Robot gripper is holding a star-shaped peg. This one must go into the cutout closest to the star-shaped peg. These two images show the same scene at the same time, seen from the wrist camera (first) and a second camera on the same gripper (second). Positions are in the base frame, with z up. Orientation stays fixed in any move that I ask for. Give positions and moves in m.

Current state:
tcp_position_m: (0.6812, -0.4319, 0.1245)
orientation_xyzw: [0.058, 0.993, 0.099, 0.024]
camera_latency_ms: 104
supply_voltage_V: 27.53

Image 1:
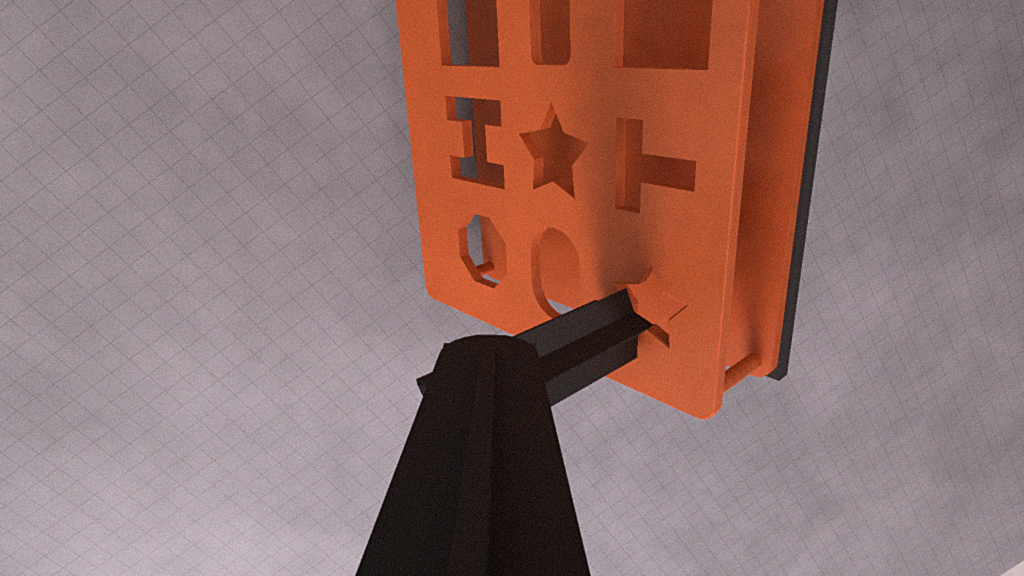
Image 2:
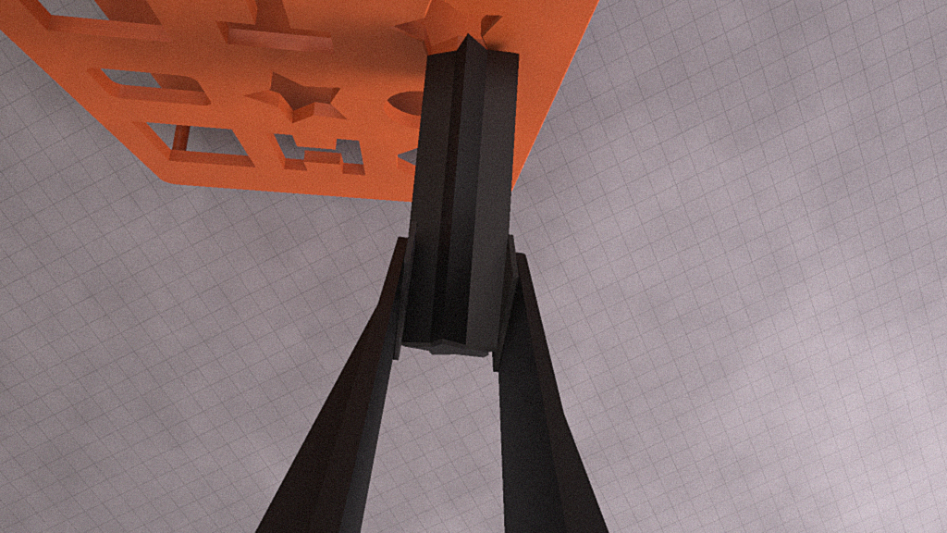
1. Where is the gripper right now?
(0.6812, -0.4319, 0.1245)
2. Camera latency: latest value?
104 ms
